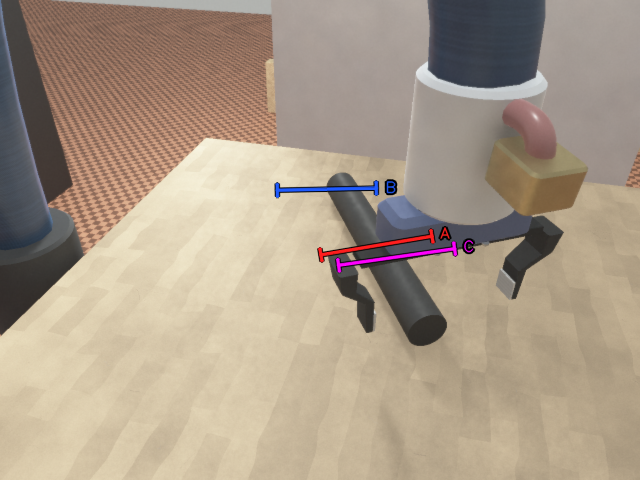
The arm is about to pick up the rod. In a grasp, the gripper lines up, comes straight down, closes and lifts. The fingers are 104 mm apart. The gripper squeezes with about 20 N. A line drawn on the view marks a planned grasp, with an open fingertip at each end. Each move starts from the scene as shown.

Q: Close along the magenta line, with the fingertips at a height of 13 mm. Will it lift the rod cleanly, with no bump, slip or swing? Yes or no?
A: Yes

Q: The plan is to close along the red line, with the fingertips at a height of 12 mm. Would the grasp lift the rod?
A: Yes.

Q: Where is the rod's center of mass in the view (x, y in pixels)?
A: (375, 244)
